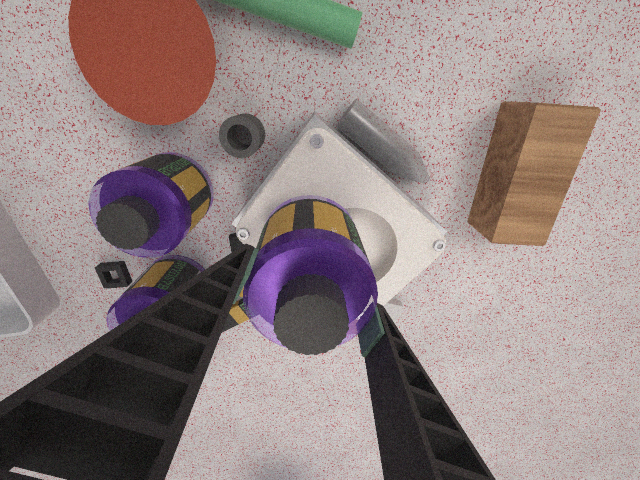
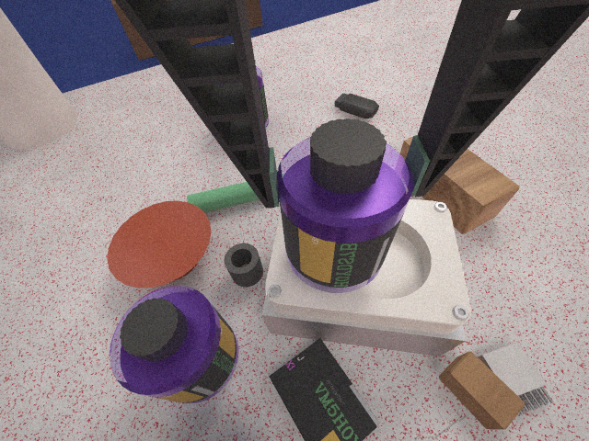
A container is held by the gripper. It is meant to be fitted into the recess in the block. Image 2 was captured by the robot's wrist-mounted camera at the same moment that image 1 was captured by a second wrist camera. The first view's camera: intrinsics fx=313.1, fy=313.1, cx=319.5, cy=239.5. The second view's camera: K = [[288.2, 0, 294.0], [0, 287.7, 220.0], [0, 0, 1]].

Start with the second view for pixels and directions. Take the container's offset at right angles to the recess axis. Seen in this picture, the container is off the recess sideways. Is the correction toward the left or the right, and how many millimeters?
Toward the right, 22.6 mm

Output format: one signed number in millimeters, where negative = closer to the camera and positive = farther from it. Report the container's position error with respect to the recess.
-10.0

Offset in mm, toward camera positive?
10.0 mm

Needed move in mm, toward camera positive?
-10.0 mm
